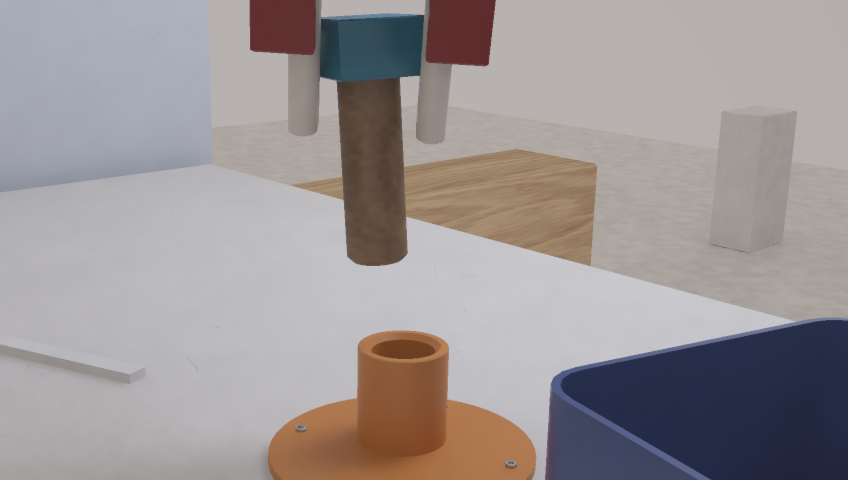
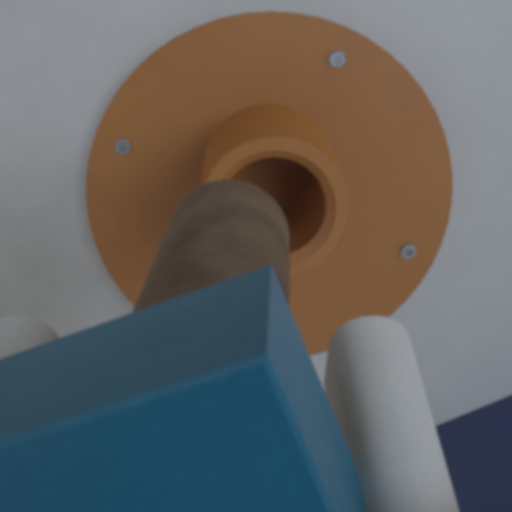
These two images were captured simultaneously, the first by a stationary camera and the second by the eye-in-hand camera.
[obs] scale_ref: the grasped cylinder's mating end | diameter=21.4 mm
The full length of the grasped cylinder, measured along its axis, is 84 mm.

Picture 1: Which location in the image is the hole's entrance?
[403, 345]

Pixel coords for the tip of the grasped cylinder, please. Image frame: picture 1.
[377, 259]

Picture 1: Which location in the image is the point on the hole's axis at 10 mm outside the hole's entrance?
[404, 318]

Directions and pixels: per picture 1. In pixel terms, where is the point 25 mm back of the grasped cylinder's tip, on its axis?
[374, 189]

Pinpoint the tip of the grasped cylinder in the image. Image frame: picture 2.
[229, 233]

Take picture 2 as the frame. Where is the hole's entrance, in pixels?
[273, 210]

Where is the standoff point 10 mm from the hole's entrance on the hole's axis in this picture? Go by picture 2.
[276, 226]

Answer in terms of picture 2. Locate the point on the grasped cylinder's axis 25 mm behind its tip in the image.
[218, 288]

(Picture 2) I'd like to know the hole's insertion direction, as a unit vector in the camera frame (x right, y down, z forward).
[0.04, -0.32, 0.95]

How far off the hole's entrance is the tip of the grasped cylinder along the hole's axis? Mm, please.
29.9 mm

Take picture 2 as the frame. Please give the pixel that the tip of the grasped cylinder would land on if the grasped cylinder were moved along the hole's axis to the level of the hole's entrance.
[229, 184]

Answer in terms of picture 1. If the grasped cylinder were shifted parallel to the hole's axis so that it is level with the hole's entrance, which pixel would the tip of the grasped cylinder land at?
[376, 339]

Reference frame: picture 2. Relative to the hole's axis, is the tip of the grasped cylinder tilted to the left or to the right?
Right

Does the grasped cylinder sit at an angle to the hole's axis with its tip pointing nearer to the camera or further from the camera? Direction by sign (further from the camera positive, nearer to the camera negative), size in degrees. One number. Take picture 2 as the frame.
1

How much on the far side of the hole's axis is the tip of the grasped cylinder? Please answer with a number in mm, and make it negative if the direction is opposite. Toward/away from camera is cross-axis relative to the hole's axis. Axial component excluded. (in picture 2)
-6.6
